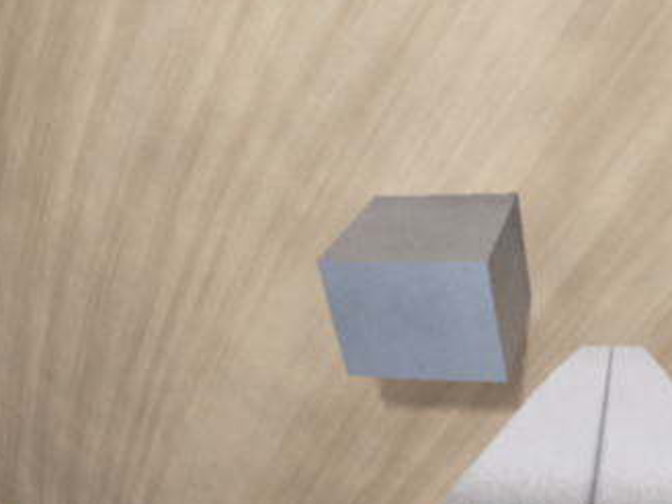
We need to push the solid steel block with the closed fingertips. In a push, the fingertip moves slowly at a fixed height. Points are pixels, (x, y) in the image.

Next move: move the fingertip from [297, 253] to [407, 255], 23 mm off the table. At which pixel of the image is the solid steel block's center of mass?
[433, 282]

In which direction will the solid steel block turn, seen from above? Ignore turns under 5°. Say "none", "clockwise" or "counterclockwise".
clockwise
